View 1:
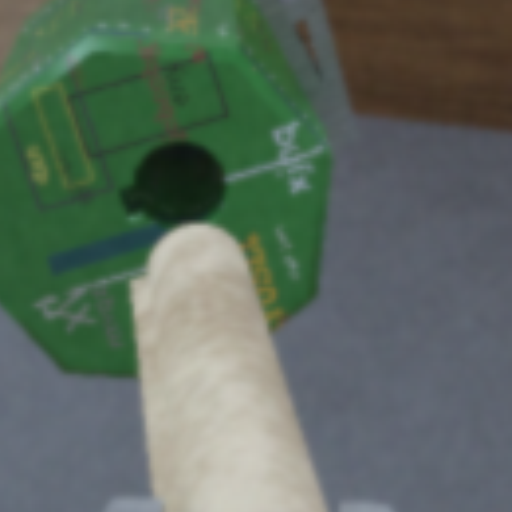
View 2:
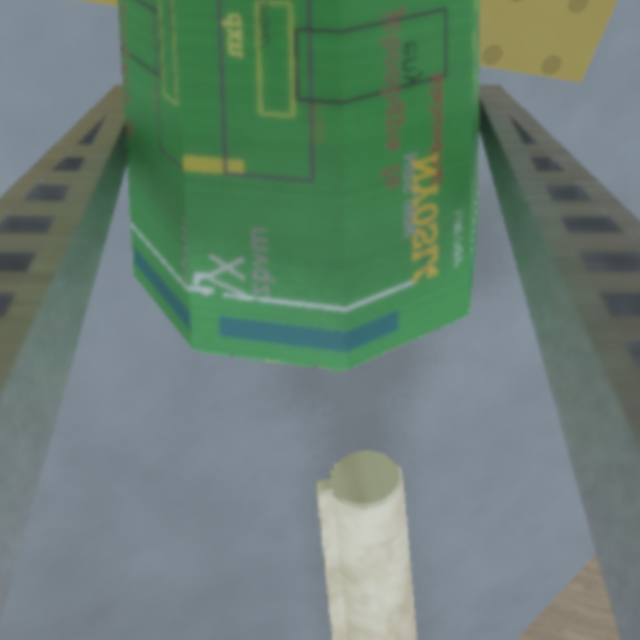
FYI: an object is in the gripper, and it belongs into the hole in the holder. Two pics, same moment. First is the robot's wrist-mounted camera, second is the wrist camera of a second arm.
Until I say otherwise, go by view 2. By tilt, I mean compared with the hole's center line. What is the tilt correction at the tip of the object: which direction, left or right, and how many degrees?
Right, 4°
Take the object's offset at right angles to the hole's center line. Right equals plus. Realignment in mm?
-2 mm
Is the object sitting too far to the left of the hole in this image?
No
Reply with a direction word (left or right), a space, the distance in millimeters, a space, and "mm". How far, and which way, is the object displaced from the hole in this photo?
right 2 mm
